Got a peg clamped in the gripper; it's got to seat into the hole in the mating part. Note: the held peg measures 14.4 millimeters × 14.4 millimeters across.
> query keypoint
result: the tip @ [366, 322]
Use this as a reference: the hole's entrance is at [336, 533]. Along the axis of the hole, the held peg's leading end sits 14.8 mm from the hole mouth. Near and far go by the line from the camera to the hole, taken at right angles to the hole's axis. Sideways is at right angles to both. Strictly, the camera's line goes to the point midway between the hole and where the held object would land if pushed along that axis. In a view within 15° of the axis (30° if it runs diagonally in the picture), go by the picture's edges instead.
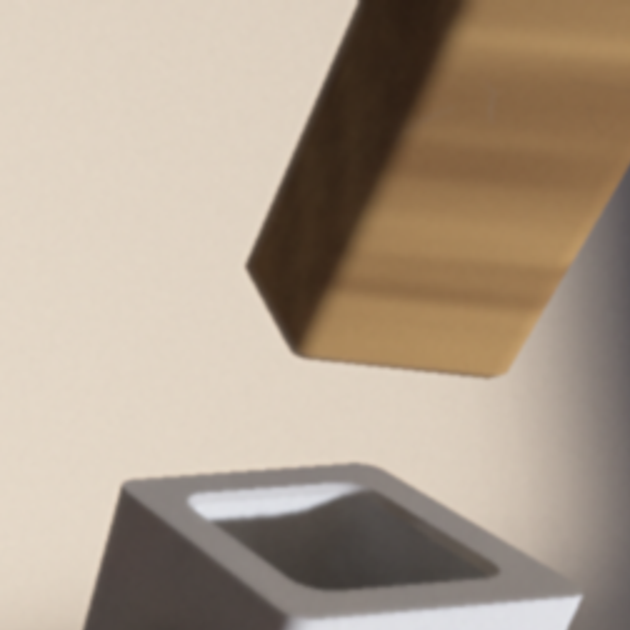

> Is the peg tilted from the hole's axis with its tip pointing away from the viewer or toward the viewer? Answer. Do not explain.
away

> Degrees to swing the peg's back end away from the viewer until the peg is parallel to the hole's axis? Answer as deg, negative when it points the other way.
7

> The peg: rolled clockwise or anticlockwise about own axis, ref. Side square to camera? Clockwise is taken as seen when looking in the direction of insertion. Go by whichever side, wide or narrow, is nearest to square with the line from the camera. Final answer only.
anticlockwise

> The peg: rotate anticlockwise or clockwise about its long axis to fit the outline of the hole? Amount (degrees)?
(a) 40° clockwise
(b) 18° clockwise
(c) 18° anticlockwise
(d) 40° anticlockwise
c

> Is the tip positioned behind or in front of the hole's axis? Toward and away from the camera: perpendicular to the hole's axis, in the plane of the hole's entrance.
behind

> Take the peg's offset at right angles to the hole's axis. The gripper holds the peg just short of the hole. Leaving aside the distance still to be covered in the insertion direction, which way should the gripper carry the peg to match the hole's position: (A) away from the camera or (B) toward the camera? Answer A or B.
B
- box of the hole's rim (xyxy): [187, 485, 501, 589]
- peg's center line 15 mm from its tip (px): [471, 112]
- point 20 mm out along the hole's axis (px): [432, 267]
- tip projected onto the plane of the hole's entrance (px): [302, 509]
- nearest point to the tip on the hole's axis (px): [405, 342]
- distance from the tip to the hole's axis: 4 mm
